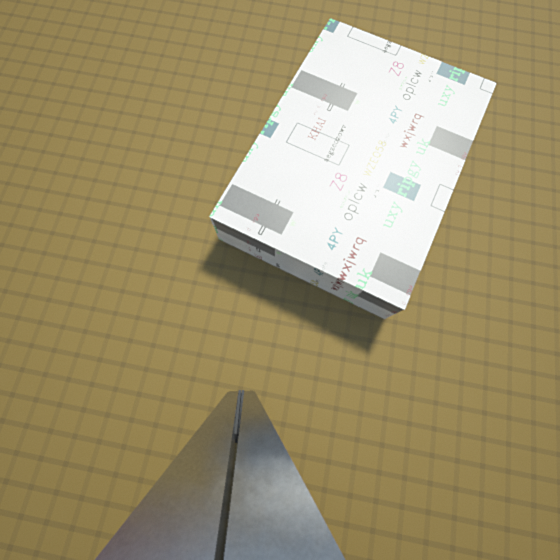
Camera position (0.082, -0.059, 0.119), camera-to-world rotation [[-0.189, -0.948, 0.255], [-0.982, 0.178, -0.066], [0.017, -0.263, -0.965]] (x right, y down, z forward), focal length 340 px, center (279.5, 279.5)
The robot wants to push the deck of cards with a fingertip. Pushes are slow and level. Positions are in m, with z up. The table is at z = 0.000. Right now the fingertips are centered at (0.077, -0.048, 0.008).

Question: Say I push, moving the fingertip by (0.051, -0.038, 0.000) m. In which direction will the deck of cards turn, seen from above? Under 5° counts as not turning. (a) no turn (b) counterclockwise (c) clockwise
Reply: a

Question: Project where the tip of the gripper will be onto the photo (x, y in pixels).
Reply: (325, 225)

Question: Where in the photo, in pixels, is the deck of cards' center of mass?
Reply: (356, 161)
